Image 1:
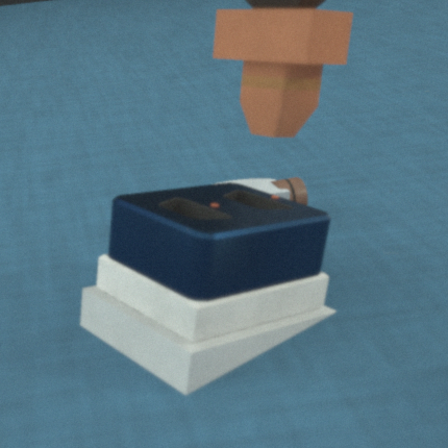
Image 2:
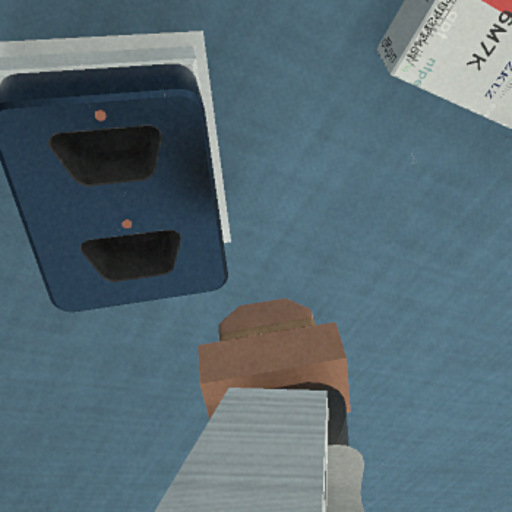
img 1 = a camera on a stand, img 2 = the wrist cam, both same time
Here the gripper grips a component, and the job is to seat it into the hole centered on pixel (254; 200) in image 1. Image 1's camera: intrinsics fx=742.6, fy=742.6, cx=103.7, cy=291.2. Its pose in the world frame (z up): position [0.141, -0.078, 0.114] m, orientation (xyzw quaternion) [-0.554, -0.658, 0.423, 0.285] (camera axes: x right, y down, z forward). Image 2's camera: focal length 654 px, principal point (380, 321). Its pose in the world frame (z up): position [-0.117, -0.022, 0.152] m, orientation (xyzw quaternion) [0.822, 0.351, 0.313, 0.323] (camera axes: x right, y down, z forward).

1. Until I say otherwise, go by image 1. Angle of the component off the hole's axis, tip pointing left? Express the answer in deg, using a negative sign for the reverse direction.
-3
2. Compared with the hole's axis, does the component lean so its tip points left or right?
right
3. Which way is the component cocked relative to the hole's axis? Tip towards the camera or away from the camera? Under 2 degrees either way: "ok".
towards
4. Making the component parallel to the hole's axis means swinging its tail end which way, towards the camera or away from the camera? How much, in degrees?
3 degrees towards
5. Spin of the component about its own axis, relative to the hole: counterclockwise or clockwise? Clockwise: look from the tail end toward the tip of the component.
counterclockwise
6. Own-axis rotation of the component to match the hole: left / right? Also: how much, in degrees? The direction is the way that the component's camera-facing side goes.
3 degrees left
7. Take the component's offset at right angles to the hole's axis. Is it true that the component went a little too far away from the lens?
No
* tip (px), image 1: (269, 135)
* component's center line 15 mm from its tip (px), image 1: (276, 66)
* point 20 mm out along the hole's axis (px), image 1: (264, 130)
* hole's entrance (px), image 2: (110, 156)
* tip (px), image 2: (264, 311)
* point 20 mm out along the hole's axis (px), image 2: (110, 202)
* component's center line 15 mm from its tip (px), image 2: (272, 357)
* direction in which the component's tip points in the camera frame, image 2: [-0.24, -0.61, 0.76]
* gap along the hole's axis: 24.6 mm
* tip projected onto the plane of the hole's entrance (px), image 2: (246, 250)
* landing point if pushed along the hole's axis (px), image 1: (253, 237)
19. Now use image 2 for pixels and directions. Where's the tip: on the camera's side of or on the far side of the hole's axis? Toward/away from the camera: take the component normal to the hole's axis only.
far side
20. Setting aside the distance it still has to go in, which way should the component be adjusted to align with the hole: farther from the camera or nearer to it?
Nearer
